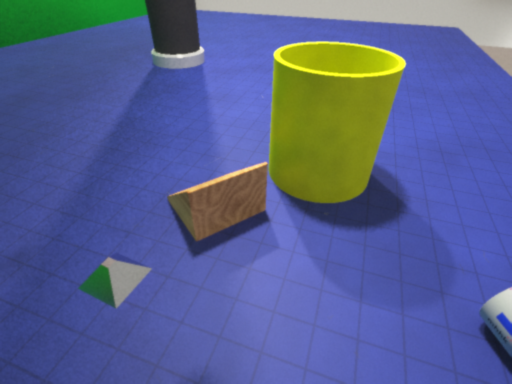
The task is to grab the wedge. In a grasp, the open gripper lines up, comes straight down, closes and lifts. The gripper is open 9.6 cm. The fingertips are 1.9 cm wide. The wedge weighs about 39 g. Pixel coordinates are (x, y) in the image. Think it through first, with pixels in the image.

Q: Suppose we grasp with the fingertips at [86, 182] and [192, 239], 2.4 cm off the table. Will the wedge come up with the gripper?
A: Way in: clear.
Between the pads: nothing. They close 0.5 cm to the side of it.
Answer: No
